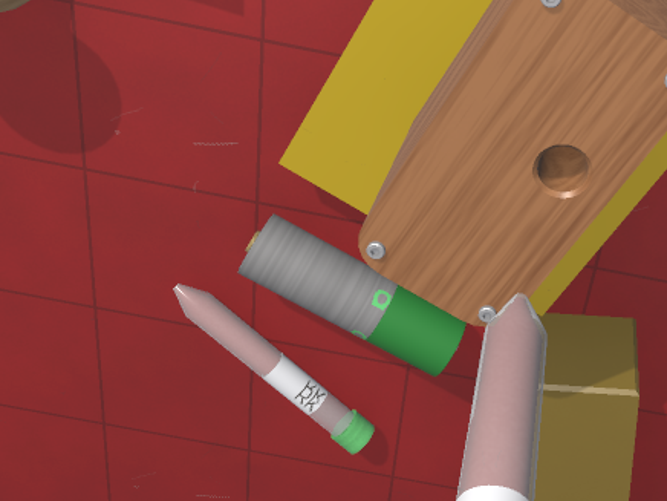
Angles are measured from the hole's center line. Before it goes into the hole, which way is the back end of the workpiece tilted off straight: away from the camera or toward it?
The back end is tilted 5° away from the camera.
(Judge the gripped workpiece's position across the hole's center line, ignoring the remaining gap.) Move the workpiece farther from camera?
No
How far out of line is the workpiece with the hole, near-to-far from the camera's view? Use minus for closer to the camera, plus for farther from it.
+4.3 mm
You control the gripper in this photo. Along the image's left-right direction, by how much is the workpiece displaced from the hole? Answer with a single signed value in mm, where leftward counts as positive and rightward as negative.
+4.8 mm
